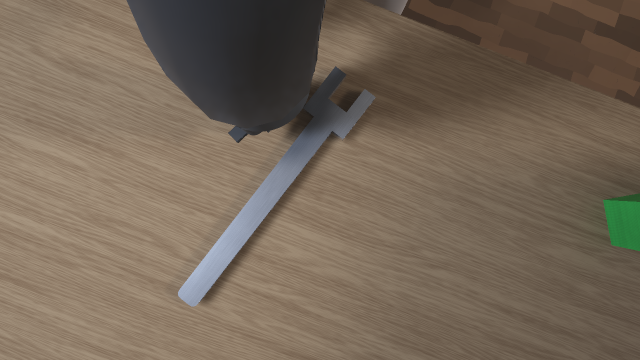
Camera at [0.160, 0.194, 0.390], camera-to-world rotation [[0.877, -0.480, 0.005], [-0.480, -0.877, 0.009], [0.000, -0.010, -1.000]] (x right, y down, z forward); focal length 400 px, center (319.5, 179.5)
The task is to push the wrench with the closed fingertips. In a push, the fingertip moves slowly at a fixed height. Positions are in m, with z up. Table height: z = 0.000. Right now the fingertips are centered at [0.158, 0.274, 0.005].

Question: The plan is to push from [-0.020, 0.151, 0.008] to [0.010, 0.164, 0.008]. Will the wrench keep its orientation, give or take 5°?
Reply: Yes
